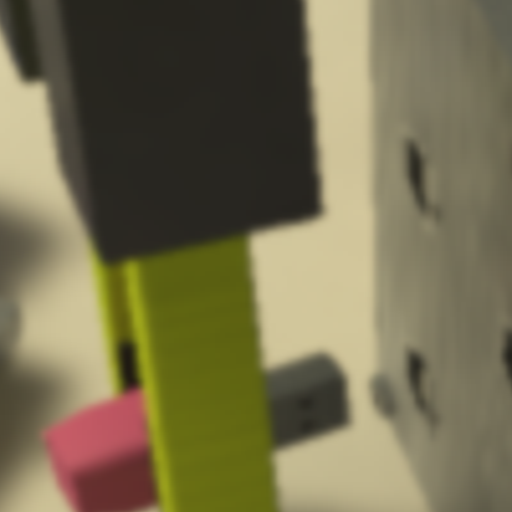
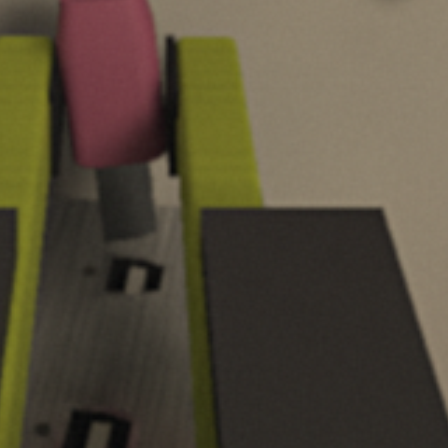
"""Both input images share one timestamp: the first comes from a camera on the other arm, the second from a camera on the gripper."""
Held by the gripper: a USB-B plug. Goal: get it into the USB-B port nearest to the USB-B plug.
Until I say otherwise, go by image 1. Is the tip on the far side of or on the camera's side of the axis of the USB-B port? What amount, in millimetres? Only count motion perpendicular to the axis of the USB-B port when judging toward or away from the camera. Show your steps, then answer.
Image 1: tip at (338, 383), USB-B port at (418, 381)
Image 2: tip at (130, 225), USB-B port at (135, 276)
Let g be the gap along the axis, d the offset away from image 1's camera, and s the offset downward in image 1
s ≈ -2.1 mm
In image 1 it looks 9.6 mm out along the axis: 0.97 g + 0.23 d = 9.6
In image 2 it looks -0.7 mm across the axis (right is positive): 0.78 d - 0.62 s = -0.7
Solving: g = 10.5 mm, d = -2.6 mm
Answer: Camera's side, 2.6 mm

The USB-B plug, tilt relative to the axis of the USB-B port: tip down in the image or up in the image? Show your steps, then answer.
Tip at (338, 383)
30 mm back along its center line: (108, 462)
If it were straight, that would be at (99, 440)
The difference has a component of 22.8 px down in the image
At about 8.42 px/mm, that's 22.8 / 8.42 = 2.7 mm
Its tail end leans asin(2.7 / 30) = 5° that way, so its tip points up in the image
Answer: Up

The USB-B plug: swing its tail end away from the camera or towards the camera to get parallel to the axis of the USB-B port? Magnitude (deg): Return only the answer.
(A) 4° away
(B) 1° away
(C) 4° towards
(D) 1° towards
A

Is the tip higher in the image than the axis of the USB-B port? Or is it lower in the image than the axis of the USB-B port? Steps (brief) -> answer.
Tip at (338, 383), USB-B port at (418, 381)
Gap along the axis ≈ 10.4 mm
Pushed straight in, it lands at (418, 364)
Its miss has a component of 16.6 px up in the image
Scale that way ≈ 8.1 px/mm
Offset = 16.6 / 8.1 = 2.0 mm
Answer: Higher
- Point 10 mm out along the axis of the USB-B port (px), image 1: (341, 400)
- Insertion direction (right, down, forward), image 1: [0.94, -0.25, 0.24]
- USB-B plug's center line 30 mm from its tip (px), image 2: (105, 27)
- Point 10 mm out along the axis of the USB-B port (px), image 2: (135, 215)
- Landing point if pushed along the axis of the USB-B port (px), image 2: (130, 289)
